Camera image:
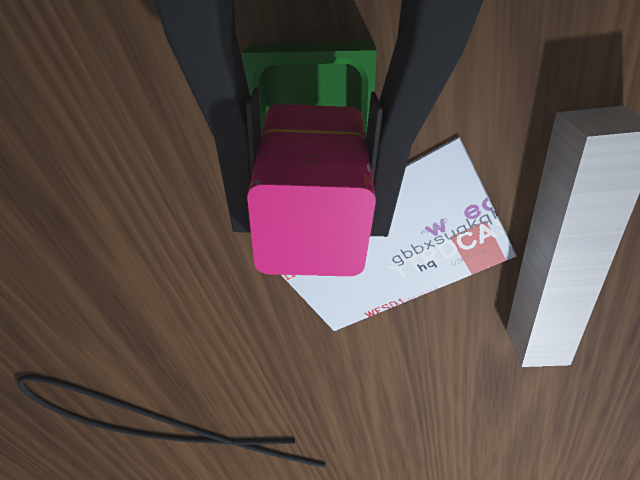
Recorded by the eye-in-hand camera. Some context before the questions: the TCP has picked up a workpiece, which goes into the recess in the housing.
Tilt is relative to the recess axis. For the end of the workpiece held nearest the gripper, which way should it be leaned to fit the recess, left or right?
left
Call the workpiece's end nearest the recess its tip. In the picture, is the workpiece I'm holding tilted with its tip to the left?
Yes
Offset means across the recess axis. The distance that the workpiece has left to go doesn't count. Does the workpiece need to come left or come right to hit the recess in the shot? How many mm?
Left, 2.0 mm
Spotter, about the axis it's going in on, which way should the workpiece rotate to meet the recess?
Counterclockwise
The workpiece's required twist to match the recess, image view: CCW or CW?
CCW
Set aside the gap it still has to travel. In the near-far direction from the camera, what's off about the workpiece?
It's too far from the camera.
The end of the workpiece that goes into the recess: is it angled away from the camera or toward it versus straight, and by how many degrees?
Toward the camera, 6°
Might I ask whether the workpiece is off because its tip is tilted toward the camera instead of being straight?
Yes
